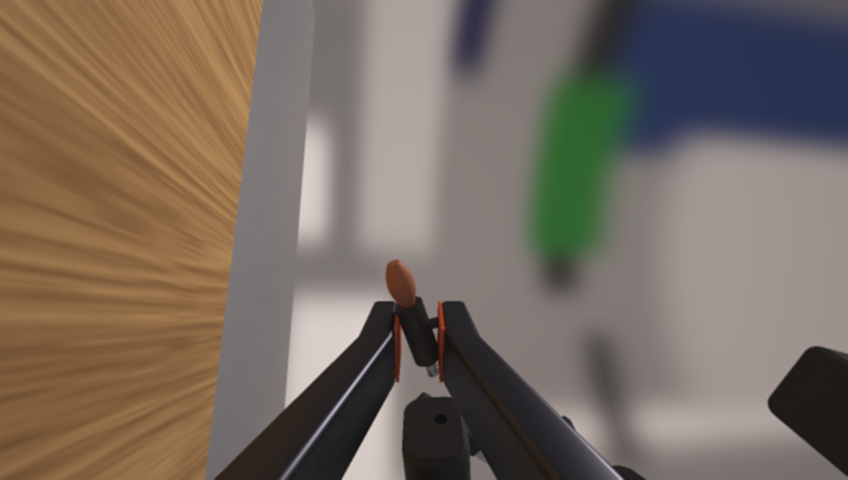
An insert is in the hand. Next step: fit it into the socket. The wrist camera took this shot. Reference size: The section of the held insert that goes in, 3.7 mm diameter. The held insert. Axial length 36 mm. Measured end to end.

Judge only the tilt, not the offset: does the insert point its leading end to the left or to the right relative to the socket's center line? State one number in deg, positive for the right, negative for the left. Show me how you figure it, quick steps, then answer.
Leading end at (433, 372)
30 mm back along its center line: (400, 283)
If it were straight, that would be at (426, 278)
The difference has a component of 26.4 px to the left
At about 3.81 px/mm, that's 26.4 / 3.81 = 6.9 mm
Its back end leans asin(6.9 / 30) = 13° that way, so its leading end points to the right
Final answer: 13

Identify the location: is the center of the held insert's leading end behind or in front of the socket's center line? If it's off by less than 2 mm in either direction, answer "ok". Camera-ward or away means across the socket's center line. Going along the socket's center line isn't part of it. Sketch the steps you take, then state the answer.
Leading end at (433, 372), socket at (440, 419)
Gap along the axis ≈ 22.7 mm
Pushed straight in, it lands at (437, 432)
Its miss has a component of 13.4 px toward the viewer
Scale that way ≈ 2.65 px/mm
Offset = 13.4 / 2.65 = 5.1 mm
Final answer: In front

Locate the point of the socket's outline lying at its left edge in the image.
(434, 419)

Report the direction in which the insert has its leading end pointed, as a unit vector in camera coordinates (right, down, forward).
[0.30, 0.90, 0.30]

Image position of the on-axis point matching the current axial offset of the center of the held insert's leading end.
(436, 361)
